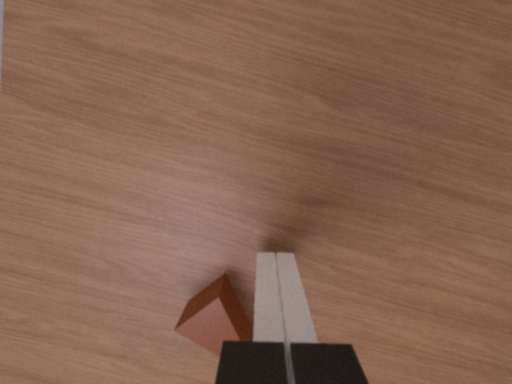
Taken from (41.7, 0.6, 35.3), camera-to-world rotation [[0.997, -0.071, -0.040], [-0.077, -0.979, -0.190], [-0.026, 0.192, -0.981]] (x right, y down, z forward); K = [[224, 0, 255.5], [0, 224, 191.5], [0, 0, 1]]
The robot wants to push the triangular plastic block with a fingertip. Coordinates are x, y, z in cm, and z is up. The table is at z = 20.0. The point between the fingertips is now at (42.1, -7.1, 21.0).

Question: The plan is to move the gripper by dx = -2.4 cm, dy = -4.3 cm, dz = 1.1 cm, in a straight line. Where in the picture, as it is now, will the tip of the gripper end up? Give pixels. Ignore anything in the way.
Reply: (244, 327)

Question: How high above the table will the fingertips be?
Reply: 2.0 cm

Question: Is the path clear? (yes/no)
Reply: no

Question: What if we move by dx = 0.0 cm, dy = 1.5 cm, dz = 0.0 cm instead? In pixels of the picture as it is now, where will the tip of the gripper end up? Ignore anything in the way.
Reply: (273, 239)

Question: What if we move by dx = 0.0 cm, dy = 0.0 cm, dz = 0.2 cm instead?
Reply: (274, 261)
